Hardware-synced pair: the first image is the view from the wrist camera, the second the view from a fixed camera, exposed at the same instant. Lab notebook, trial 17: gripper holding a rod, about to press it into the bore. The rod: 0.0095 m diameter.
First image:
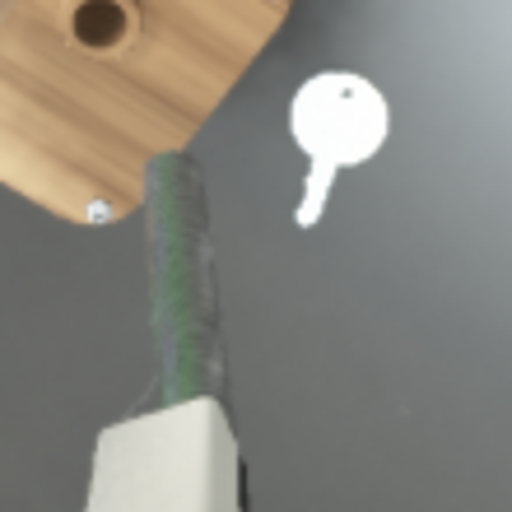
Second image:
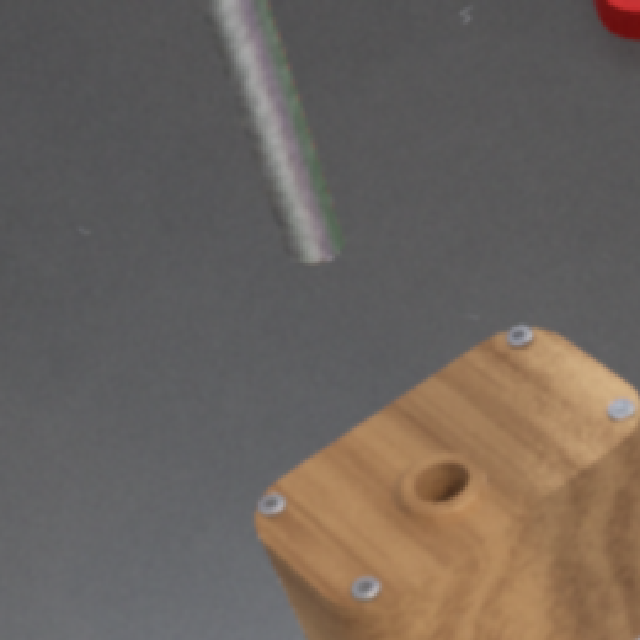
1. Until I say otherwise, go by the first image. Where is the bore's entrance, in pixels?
(99, 23)
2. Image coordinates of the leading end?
(171, 171)
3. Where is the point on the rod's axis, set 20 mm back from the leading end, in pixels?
(180, 254)
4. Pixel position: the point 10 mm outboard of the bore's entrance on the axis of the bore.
(97, 46)
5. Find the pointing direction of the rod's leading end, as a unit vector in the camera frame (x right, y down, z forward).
[-0.08, -0.55, 0.83]
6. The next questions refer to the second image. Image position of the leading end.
(317, 253)
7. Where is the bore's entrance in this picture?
(441, 481)
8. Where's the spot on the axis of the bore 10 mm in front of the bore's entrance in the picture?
(425, 438)
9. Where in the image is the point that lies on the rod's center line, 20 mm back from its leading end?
(277, 133)
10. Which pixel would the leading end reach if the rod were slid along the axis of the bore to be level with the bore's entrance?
(390, 445)
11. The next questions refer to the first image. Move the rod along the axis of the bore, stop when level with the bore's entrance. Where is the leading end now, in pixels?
(170, 63)
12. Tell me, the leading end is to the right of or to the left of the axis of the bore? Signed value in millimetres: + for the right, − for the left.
12.7
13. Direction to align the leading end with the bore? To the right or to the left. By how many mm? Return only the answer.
12.7 mm left
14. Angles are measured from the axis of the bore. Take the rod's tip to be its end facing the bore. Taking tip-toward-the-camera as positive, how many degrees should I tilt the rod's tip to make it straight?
-8 degrees
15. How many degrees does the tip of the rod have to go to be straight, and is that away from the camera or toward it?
8°, away from the camera
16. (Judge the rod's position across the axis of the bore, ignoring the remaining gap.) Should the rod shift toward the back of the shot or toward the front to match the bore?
Toward the front
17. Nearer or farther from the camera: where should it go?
nearer
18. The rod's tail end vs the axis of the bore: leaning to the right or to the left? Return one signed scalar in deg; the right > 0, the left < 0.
3
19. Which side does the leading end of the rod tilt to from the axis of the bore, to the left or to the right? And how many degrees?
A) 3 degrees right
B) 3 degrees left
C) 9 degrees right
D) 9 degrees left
B
